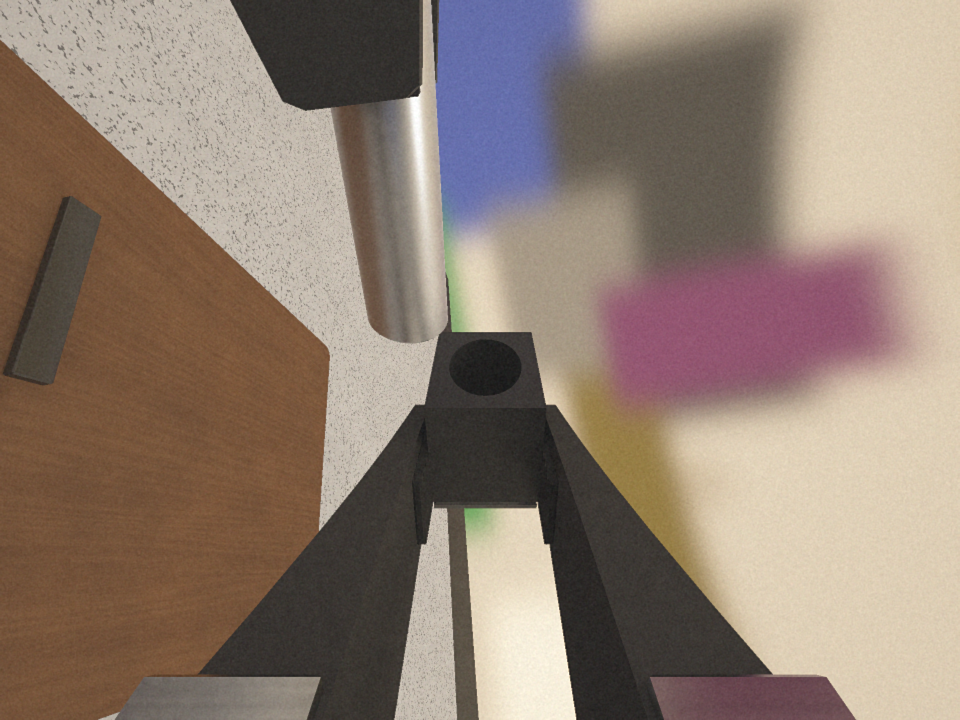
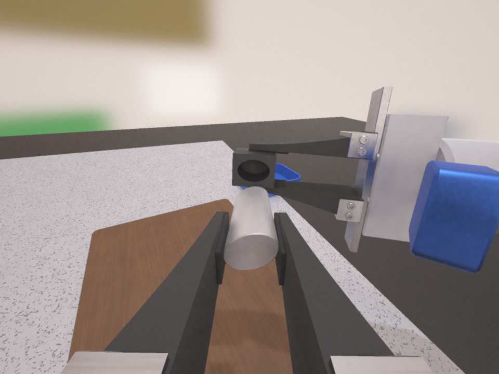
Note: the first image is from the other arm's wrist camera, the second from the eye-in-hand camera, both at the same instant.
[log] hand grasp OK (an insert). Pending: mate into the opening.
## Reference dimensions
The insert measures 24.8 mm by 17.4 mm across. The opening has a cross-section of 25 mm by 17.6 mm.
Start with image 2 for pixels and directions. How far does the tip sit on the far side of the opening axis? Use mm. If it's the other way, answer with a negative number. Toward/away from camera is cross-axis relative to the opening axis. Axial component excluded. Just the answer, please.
+17.6
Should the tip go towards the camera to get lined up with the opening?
yes
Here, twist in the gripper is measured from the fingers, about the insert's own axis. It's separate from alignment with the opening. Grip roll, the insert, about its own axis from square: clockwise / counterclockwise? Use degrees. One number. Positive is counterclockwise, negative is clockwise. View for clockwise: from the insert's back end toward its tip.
+21
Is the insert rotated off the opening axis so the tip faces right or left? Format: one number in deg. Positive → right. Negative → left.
-2
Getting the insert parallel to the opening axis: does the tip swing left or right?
right
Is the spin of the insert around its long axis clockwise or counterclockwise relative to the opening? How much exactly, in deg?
23 degrees counterclockwise
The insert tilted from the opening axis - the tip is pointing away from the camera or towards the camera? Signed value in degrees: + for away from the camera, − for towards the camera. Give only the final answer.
0
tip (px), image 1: (407, 316)
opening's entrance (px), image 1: (485, 364)
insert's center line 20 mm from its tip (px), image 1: (397, 228)
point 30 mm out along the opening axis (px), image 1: (485, 242)
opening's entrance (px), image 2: (253, 171)
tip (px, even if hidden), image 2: (251, 198)
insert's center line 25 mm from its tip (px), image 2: (251, 211)
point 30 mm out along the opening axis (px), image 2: (251, 181)
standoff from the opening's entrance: 13.1 mm
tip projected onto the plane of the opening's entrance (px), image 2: (252, 192)
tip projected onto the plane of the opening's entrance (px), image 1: (413, 364)
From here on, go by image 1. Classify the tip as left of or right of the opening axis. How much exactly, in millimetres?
17.6 mm left
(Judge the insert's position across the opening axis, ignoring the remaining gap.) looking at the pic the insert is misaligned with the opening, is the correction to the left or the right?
to the right
